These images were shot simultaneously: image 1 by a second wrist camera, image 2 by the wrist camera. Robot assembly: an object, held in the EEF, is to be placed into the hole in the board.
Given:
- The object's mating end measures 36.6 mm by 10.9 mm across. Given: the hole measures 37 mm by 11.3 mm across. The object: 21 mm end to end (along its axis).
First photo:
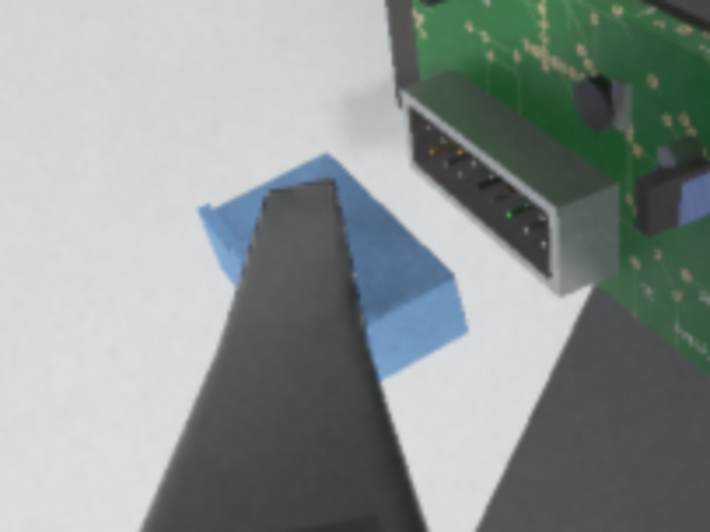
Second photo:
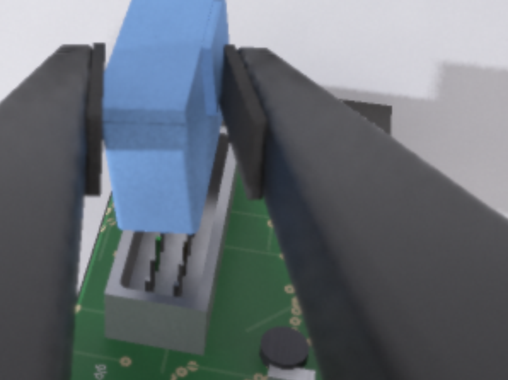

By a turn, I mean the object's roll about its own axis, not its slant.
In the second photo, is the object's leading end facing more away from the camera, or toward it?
Away
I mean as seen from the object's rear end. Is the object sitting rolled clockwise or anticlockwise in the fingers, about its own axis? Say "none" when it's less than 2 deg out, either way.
Clockwise
